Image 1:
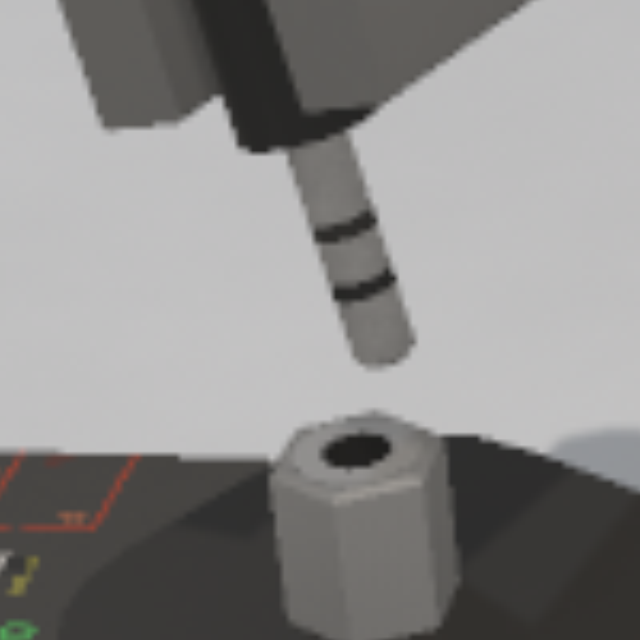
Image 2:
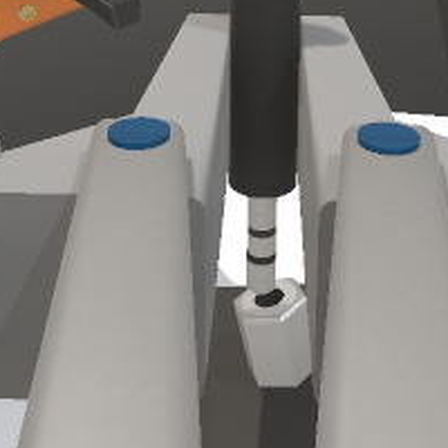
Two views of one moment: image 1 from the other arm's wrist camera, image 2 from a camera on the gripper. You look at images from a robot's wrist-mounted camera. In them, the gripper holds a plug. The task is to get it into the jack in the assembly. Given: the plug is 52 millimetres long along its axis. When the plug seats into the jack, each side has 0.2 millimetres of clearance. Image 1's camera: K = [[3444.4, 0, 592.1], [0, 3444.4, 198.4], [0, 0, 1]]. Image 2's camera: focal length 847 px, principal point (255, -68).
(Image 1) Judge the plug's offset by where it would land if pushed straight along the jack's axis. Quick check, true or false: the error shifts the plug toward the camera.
False
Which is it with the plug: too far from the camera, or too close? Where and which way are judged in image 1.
Too far from the camera, 3 mm.
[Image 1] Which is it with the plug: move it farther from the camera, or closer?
Move it closer to the camera, 3 mm.
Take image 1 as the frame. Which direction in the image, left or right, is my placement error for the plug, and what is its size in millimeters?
Right, 2 mm
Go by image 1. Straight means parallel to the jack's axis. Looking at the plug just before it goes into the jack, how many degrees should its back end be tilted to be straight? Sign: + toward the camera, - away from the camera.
+7°
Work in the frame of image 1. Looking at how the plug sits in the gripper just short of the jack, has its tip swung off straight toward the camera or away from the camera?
Its tip has swung 7° toward the camera.
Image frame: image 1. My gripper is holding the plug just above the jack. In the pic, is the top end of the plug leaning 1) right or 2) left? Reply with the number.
2
